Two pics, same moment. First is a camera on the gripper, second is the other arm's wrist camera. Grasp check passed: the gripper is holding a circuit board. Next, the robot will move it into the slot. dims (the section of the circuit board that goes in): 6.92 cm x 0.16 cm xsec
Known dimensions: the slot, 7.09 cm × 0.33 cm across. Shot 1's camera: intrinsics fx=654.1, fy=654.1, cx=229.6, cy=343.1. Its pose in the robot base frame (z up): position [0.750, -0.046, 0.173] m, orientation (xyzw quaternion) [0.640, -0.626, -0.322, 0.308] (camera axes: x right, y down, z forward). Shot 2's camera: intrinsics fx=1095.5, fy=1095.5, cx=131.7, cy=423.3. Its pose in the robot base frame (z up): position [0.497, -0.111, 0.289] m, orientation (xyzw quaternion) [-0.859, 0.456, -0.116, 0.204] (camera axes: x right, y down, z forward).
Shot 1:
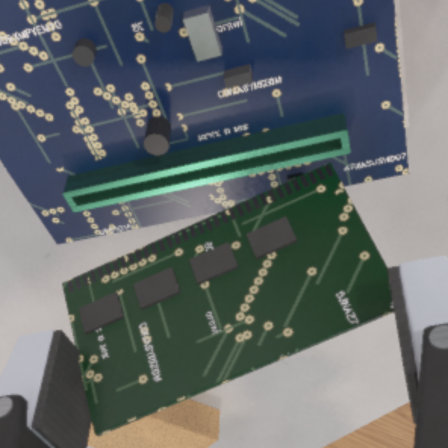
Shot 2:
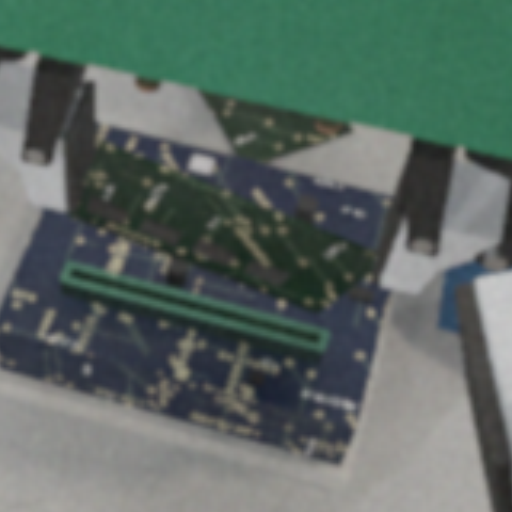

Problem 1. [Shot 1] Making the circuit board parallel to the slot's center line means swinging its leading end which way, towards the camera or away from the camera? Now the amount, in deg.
away, 4.1°
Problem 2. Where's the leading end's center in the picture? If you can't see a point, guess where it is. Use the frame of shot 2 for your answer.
x=195, y=264
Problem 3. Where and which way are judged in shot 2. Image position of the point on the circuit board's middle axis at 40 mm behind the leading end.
x=245, y=203
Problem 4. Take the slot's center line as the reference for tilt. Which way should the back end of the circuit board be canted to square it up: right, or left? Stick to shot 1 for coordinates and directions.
It should be canted left.
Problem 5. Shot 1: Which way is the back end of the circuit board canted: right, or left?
It's canted right.
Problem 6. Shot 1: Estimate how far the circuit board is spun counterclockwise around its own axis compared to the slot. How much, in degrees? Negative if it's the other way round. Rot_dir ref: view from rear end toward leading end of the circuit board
1.6
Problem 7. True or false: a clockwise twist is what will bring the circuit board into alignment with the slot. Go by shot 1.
True
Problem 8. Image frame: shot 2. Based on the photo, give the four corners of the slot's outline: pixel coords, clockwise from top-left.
x=71, y=267, x=322, y=334, x=319, y=344, x=67, y=276
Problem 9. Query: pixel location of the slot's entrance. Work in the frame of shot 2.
x=193, y=305
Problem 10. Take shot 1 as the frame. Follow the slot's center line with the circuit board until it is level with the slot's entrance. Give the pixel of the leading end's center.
x=198, y=174
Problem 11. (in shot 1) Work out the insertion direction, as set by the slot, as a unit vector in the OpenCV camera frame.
[0.03, -0.80, 0.60]
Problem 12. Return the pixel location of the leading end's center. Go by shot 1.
x=193, y=225
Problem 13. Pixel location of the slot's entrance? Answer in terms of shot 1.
x=201, y=174
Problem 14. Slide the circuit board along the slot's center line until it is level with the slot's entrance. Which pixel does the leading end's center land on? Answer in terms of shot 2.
x=190, y=304
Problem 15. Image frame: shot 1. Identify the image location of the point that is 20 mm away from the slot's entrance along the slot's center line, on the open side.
x=196, y=228
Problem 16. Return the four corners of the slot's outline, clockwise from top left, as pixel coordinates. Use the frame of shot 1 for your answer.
x=71, y=197, x=340, y=137, x=342, y=148, x=76, y=206
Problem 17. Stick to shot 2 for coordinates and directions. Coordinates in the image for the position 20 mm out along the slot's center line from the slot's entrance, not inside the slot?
x=198, y=262
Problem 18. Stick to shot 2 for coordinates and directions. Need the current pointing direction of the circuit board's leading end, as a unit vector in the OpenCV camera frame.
[-0.22, 0.20, 0.95]
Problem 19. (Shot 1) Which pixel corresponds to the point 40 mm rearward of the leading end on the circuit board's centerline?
x=246, y=367
